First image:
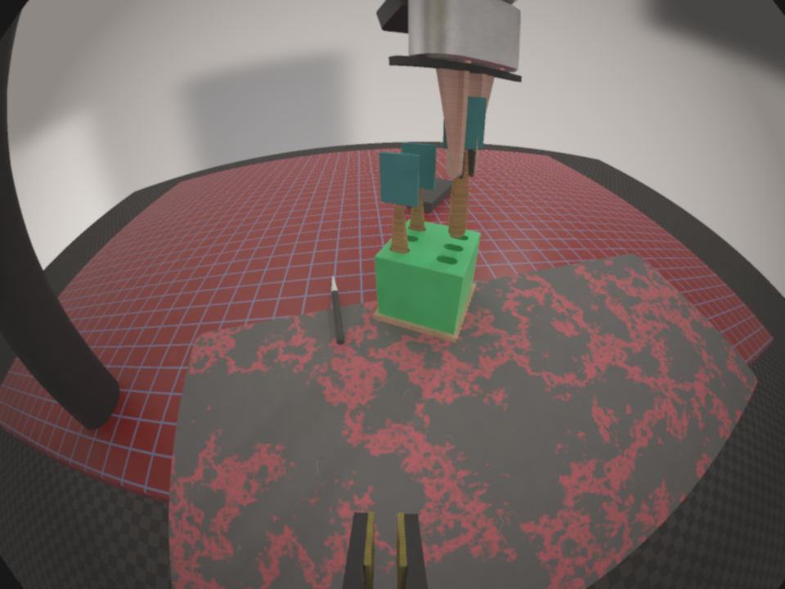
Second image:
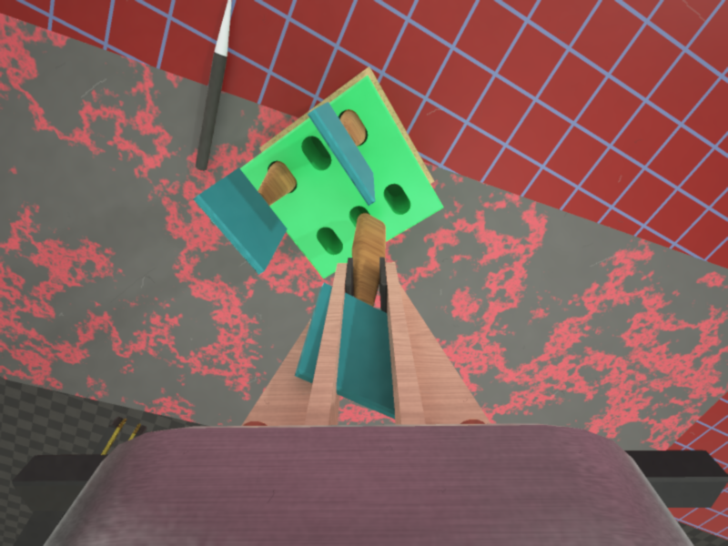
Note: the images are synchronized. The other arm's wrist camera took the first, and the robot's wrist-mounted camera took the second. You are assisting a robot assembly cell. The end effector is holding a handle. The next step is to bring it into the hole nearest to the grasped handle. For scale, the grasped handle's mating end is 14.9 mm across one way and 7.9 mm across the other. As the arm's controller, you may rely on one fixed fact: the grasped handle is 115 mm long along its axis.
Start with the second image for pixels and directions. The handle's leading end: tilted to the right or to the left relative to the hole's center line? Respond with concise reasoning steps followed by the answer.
Leading end at [371, 221]
50 mm back along its center line: [367, 268]
If it were straight, that would be at [373, 264]
The difference has a component of 5.8 px to the left
At about 2.6 px/mm, that's 5.8 / 2.6 = 2.2 mm
Its tail end leans asin(2.2 / 50) = 3° that way, so its leading end points to the right
Answer: right
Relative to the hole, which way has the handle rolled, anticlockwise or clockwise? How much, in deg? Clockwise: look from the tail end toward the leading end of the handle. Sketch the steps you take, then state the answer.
Across its leading end, its midline runs from [364, 217] to [379, 225]
Matched to the hole, that would run from [367, 214] to [376, 228]
So it's rolled about 28° anticlockwise
Answer: anticlockwise, 28°
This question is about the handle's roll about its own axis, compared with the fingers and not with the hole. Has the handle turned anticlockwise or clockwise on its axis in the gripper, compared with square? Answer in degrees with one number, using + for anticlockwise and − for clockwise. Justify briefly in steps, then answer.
Across its leading end, its midline runs from [364, 217] to [379, 225]
Square in the fingers, that would run from [362, 221] to [380, 221]
So it's rolled about 30° clockwise
Answer: -30
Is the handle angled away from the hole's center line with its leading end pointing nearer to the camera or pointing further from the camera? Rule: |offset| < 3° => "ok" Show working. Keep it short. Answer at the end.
Leading end at [371, 221]
50 mm back along its center line: [367, 268]
If it were straight, that would be at [373, 264]
The difference has a component of 3.2 px further from the camera
At about 2.34 px/mm, that's 3.2 / 2.34 = 1.4 mm
Its tail end leans asin(1.4 / 50) = 2° that way, so its leading end points nearer to the camera
Answer: ok
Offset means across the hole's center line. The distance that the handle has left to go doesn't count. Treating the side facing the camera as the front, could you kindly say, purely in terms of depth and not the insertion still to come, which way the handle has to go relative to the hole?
Toward the back
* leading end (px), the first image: [456, 236]
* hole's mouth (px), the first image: [453, 247]
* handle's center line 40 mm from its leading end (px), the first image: [460, 192]
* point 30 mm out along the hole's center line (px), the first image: [456, 215]
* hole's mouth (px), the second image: [362, 220]
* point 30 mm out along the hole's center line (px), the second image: [361, 242]
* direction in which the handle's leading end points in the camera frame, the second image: [0.05, -0.48, 0.88]
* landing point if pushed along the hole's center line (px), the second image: [371, 216]
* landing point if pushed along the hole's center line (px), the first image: [455, 244]
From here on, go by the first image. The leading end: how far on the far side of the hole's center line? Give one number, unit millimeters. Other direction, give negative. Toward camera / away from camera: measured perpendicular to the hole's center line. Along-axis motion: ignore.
5.2
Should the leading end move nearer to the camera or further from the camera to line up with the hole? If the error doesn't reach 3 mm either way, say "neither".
nearer
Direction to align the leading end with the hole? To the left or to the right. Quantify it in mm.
left, 1.3 mm
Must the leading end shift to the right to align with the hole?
no
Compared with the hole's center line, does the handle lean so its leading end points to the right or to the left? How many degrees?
right, 1°
